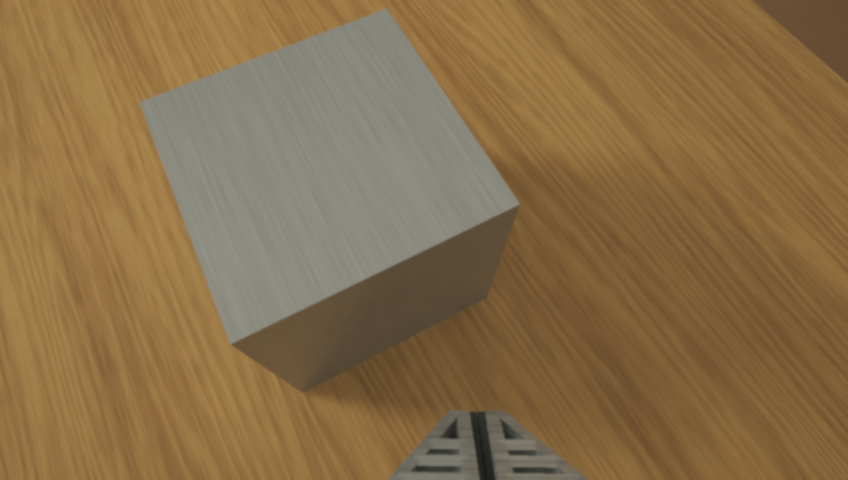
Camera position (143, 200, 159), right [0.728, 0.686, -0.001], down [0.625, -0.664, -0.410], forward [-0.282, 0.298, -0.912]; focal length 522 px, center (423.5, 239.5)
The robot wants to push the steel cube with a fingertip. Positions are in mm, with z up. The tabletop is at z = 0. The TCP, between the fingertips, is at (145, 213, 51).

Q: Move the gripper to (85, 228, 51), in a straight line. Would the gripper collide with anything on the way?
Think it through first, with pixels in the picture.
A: Path of the gripper's tip: (476, 429) to (325, 196)
Height above the table: 51 mm to 51 mm
After 29 mm, a finger hits the steel cube at (372, 289).
Answer: Yes
